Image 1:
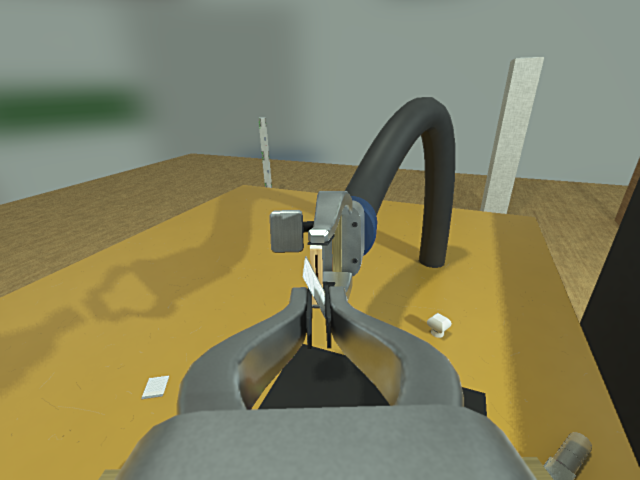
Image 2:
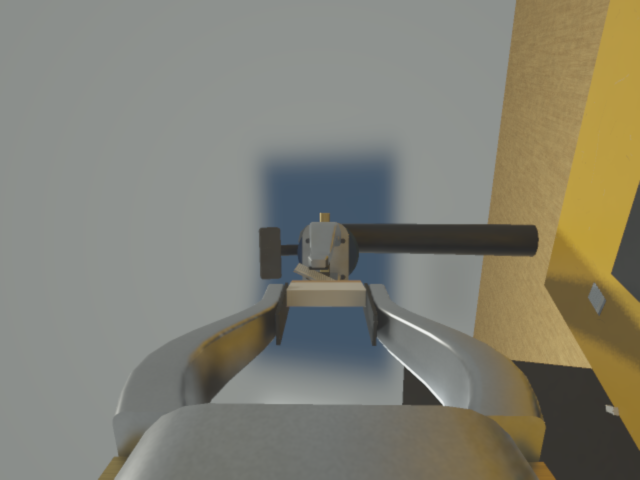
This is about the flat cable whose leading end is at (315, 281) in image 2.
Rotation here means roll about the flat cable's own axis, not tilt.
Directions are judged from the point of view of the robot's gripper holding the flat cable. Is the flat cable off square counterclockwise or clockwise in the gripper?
Counterclockwise
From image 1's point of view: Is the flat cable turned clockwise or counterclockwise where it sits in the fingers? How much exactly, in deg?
25 degrees counterclockwise
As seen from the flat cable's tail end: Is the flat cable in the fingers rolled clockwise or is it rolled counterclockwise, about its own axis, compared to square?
Counterclockwise
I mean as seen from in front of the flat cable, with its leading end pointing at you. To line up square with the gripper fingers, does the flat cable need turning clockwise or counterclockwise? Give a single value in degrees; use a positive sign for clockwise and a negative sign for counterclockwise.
-25
